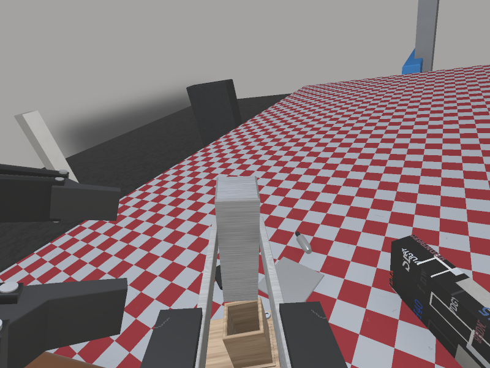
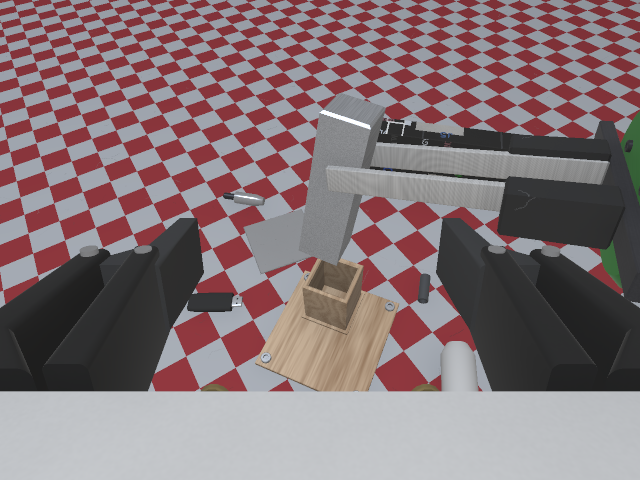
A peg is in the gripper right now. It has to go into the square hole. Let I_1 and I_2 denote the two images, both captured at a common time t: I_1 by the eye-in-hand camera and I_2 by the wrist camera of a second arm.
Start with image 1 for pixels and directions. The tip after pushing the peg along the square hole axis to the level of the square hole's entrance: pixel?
x=246, y=307
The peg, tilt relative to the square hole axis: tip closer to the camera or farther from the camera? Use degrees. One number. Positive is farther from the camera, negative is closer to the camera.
8
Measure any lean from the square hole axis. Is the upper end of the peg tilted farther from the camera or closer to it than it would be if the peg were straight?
closer
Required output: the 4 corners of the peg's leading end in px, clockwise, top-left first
x=225, y=275, x=253, y=274, x=255, y=299, x=225, y=301
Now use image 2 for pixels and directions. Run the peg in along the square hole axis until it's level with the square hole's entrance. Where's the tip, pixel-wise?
x=325, y=268
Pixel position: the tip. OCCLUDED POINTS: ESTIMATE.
x=324, y=246
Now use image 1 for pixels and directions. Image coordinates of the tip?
x=240, y=287
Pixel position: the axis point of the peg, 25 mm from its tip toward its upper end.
x=239, y=264
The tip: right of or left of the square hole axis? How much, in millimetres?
5.1 mm right
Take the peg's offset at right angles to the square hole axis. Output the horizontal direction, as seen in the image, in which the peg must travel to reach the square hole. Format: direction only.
left
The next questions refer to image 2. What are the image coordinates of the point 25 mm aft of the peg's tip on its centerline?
x=331, y=215
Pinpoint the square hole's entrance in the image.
x=333, y=276
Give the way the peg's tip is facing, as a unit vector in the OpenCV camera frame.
[-0.14, 0.71, 0.69]
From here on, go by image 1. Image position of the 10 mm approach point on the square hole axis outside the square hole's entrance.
x=239, y=307
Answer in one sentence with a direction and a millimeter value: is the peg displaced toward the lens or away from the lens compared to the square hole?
It is displaced 5.9 mm away from the lens.
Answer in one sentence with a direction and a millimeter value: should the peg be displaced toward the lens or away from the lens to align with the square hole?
It should be displaced 5.9 mm toward the lens.
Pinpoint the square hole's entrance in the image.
x=242, y=316
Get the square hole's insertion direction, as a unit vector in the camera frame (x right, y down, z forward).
[0.21, 0.87, 0.45]
